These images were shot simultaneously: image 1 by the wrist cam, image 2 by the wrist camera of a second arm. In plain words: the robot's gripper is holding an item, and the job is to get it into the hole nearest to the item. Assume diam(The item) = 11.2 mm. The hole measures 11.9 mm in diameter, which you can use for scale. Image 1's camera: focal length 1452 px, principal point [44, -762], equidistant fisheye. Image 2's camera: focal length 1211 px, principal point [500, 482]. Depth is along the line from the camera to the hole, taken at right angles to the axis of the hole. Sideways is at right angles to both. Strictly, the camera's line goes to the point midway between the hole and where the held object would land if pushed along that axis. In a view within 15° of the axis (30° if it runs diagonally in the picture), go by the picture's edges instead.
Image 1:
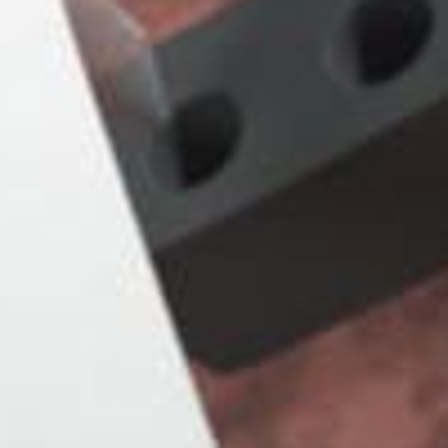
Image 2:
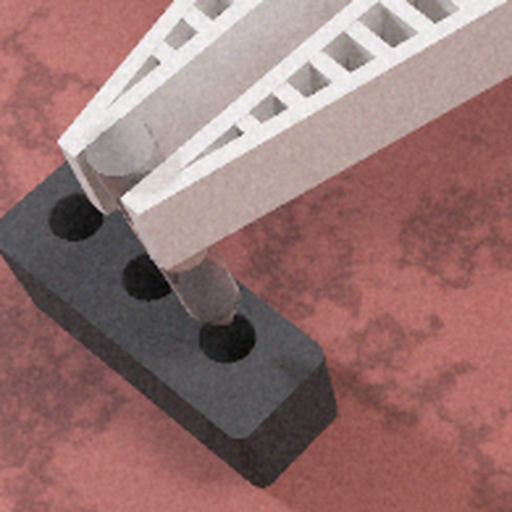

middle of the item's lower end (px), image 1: [155, 121]
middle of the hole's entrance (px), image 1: [191, 141]
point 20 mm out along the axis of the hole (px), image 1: [77, 52]
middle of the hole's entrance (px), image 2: [227, 337]
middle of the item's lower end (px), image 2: [225, 319]
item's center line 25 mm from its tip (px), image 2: [189, 261]
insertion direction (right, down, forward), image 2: [-0.03, 0.35, 0.94]
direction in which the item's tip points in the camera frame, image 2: [0.06, 0.31, 0.95]
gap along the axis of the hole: 6.7 mm
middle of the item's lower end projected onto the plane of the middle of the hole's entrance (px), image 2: [231, 334]
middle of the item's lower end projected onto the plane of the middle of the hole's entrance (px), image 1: [192, 148]
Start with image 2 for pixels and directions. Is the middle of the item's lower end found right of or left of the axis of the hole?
right
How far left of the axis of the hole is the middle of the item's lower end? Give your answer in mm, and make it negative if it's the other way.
-1.0
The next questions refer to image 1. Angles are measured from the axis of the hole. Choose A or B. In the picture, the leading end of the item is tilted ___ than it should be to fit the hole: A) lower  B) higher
A
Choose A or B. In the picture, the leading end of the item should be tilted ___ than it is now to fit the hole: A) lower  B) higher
B
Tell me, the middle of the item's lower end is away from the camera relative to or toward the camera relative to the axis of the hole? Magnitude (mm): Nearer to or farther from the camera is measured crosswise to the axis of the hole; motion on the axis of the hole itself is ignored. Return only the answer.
toward, 0.9 mm
